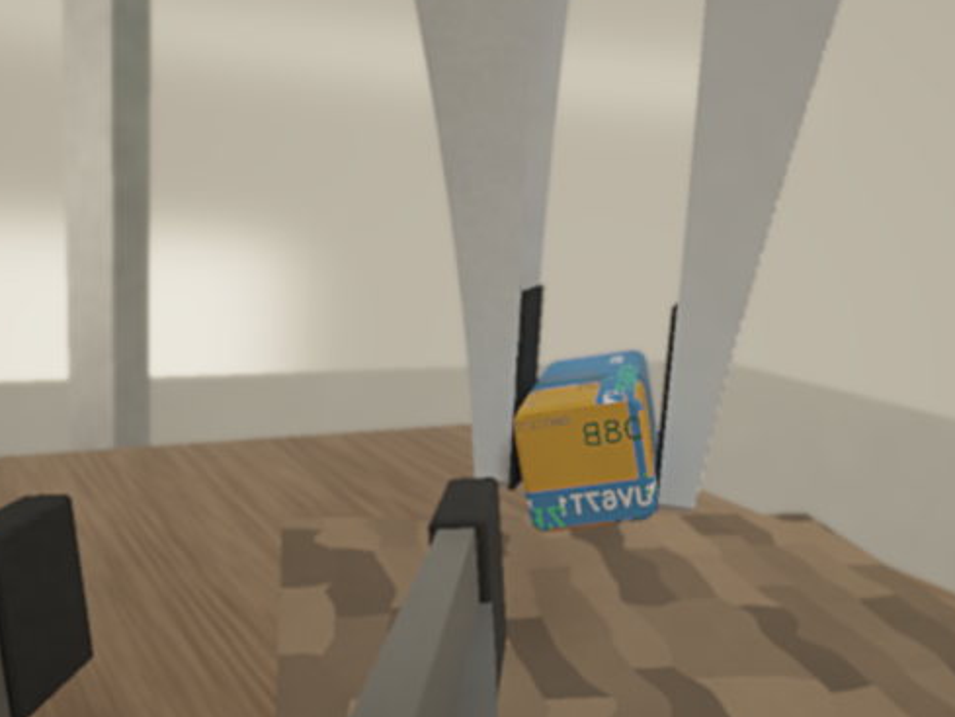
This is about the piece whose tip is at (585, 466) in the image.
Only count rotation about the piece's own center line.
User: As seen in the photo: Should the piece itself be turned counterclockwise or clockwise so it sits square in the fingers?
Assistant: clockwise

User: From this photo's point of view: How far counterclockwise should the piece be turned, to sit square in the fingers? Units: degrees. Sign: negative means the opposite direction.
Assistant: -14

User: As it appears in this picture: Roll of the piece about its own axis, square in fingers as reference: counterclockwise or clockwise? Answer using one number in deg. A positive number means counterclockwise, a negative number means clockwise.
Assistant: 14

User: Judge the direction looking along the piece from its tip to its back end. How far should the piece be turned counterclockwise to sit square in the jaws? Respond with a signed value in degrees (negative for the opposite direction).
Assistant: -14
